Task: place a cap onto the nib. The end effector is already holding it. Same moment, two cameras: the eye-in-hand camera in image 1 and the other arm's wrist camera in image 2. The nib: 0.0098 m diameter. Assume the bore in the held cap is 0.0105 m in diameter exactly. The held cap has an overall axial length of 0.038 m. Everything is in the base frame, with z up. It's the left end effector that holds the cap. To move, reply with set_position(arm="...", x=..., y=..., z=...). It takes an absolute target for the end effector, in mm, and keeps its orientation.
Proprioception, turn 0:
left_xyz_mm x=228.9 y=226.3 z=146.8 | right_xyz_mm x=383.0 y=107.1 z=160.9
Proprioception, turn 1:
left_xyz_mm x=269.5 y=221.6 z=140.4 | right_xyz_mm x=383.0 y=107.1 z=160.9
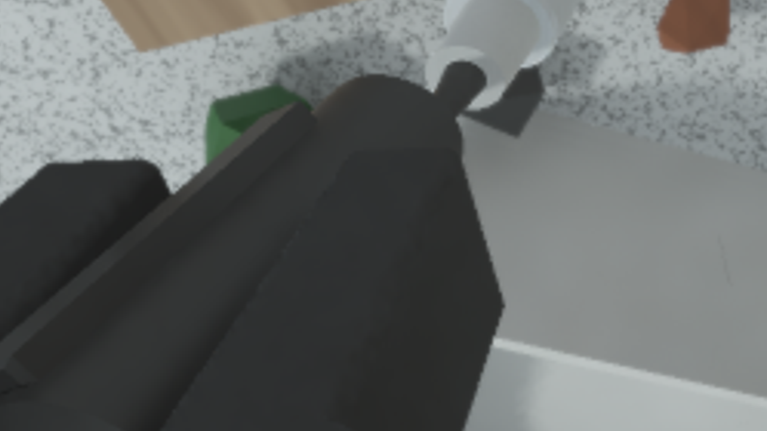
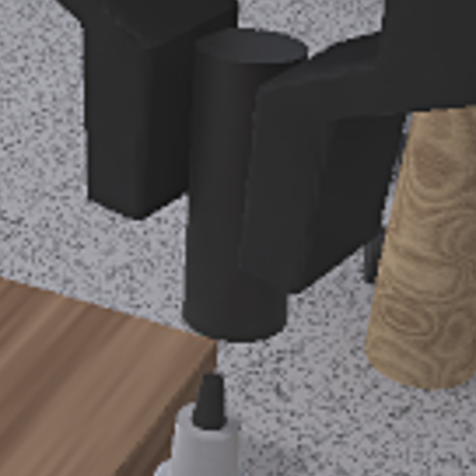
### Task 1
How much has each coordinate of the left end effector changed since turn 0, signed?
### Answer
x=40.6 y=-4.7 z=-6.4
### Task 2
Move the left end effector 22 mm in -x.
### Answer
set_position(arm="left", x=247.5, y=221.6, z=140.4)
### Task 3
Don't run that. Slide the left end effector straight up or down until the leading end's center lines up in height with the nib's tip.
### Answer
set_position(arm="left", x=269.5, y=221.6, z=133.0)
